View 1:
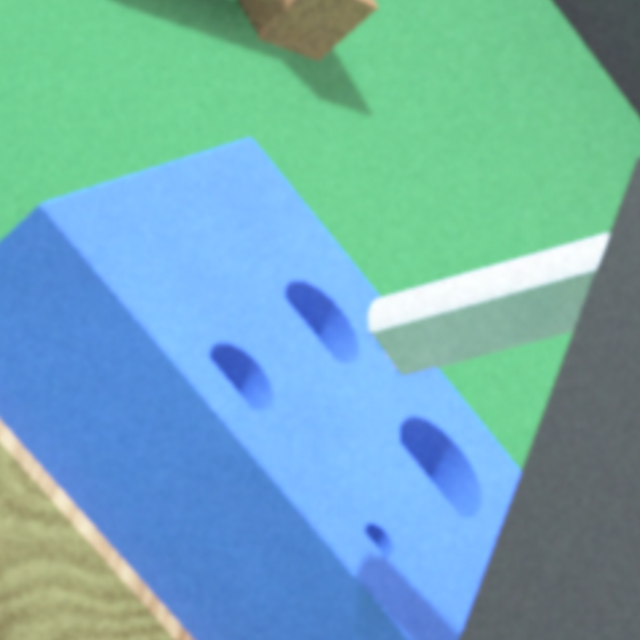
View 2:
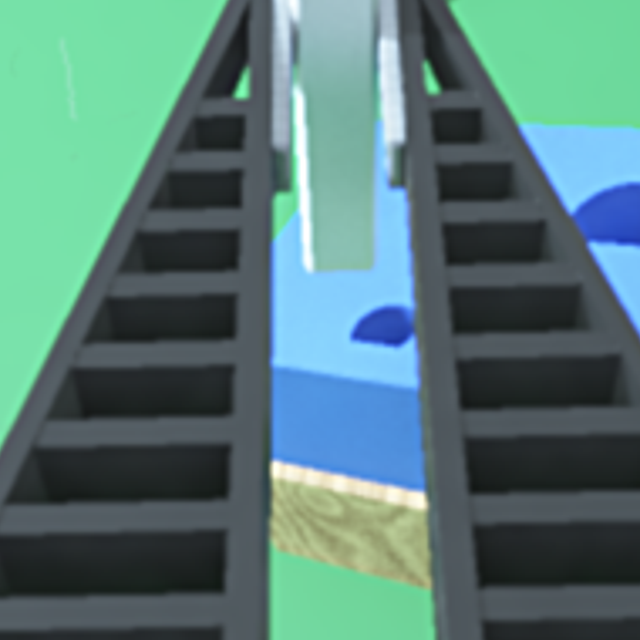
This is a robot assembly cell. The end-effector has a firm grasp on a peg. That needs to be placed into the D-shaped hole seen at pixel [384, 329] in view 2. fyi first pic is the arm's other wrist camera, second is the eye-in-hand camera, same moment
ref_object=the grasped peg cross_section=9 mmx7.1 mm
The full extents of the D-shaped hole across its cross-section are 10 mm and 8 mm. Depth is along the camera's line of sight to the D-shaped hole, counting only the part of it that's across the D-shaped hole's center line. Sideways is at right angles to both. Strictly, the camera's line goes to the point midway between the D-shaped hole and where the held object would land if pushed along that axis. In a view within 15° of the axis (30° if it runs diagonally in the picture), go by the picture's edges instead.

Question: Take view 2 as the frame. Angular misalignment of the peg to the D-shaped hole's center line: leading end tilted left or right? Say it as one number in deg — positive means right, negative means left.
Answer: -14

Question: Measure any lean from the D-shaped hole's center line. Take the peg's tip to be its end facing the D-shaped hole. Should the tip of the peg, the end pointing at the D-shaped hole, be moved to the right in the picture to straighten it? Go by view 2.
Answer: Yes

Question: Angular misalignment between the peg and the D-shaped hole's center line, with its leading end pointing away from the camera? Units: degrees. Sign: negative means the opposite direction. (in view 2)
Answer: 15

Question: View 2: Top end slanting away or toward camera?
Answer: toward

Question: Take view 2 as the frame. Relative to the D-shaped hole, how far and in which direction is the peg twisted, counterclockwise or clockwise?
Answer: It's twisted 29° counterclockwise.

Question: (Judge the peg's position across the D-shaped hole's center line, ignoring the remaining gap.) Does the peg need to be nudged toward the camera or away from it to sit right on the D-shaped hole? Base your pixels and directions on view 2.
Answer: Away from it

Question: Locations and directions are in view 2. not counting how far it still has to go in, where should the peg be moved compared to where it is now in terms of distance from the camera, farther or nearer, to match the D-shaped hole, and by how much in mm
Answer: farther, 12 mm
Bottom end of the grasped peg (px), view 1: (386, 340)
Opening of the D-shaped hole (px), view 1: (242, 376)
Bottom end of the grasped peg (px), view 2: (341, 260)
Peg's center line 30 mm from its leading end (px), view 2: (336, 77)
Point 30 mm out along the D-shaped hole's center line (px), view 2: (312, 160)
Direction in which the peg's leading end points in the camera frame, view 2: [0.04, 0.68, 0.73]
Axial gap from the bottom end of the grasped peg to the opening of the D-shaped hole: 23 mm
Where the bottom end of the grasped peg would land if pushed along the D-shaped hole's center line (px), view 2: (396, 387)
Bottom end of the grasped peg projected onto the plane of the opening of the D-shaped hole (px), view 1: (246, 449)

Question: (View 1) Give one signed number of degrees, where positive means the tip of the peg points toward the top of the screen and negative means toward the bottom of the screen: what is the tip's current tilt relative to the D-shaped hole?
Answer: 20

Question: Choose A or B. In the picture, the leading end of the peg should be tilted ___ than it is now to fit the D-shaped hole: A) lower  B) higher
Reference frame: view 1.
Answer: A
